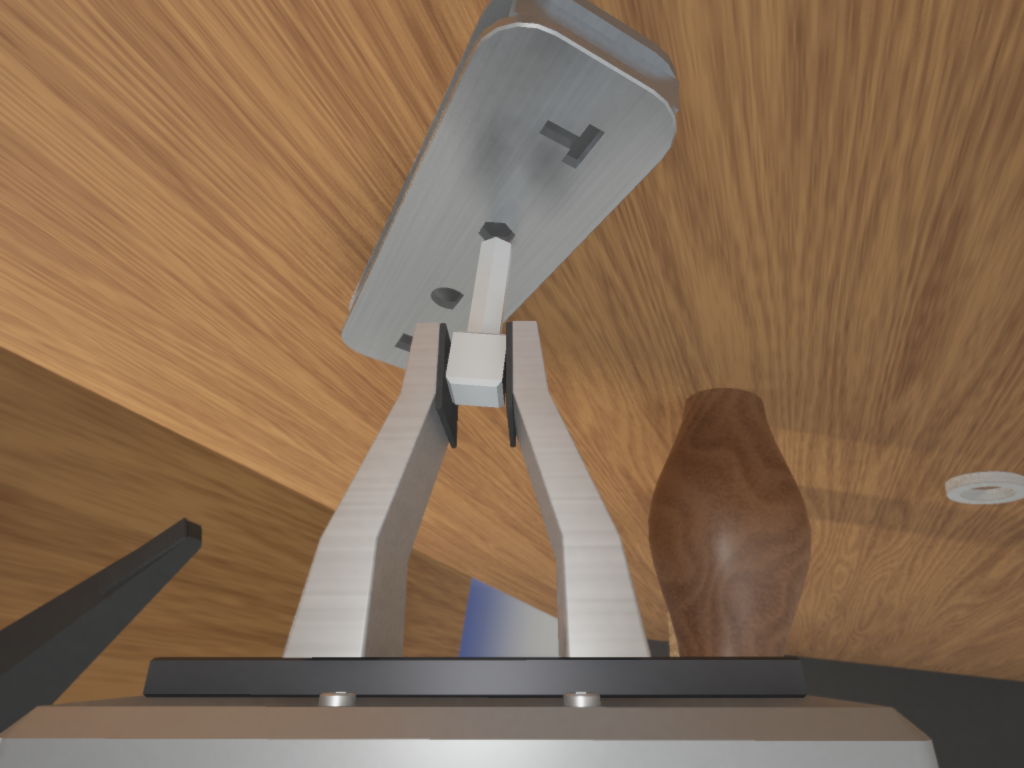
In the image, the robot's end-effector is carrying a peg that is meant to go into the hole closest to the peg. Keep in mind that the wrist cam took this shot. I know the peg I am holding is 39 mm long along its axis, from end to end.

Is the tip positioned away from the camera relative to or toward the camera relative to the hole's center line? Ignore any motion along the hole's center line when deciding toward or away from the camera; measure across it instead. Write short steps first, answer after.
Tip at [496, 248], hole at [496, 234]
Gap along the axis ≈ 1.9 mm
Pushed straight in, it lands at [498, 242]
Its miss has a component of 8.0 px away from the camera
Scale that way ≈ 2.86 px/mm
Offset = 8.0 / 2.86 = 2.8 mm
So: Away
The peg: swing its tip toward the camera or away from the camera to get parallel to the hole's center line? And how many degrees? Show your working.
If it were straight, the peg would be seen about 51° from end-on
It's seen about 49° from end-on
Its rear end leans 51 - 49 = 2° toward the camera, so its tip points away from the camera
So: Toward, 2 deg
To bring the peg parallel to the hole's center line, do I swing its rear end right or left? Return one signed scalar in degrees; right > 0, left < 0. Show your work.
Tip at [496, 248]
30 mm back along its center line: [480, 358]
If it were straight, that would be at [475, 358]
The difference has a component of 5.6 px right
At about 4.76 px/mm, that's 5.6 / 4.76 = 1.2 mm
Its rear end leans asin(1.2 / 30) = 2° that way, so its tip points left
So: -2
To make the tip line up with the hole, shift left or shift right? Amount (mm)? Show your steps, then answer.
Tip at [496, 248], hole at [496, 234]
Gap along the axis ≈ 1.9 mm
Pushed straight in, it lands at [498, 242]
Its miss has a component of 3.0 px right
Scale that way ≈ 4.3 px/mm
Offset = 3.0 / 4.3 = 0.7 mm
So: Left, 0.7 mm
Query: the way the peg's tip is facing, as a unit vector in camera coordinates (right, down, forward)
[0.10, -0.88, 0.47]
